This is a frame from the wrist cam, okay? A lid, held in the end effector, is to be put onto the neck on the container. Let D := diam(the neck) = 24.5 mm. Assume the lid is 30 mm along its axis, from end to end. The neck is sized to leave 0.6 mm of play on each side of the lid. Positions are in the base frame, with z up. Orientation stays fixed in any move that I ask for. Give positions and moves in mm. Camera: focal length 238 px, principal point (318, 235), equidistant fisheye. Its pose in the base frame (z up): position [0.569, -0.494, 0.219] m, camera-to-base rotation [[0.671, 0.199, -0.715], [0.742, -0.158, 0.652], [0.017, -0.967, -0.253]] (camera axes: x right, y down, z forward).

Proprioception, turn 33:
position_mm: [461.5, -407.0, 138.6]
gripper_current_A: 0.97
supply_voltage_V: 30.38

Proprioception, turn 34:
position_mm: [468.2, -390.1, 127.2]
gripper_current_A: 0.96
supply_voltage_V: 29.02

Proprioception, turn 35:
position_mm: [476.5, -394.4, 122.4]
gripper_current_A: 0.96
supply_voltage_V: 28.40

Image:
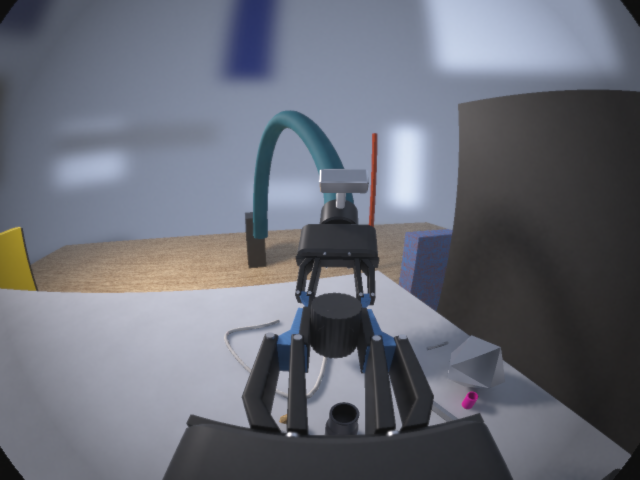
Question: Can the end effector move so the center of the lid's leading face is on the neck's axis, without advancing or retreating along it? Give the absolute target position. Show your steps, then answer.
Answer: Now at [476.5, -394.4, 122.4]
Move by [16.4, 0.9, 0.0]
x: 476.5 + 16.4 = 492.9
y: -394.4 + 0.9 = -393.5
z: 122.4 + 0.0 = 122.4
So: [492.9, -393.5, 122.4]

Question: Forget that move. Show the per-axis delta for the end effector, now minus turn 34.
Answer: [8.3, -4.3, -4.8]

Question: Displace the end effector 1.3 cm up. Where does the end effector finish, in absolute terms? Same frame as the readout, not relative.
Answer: [476.5, -394.4, 135.4]
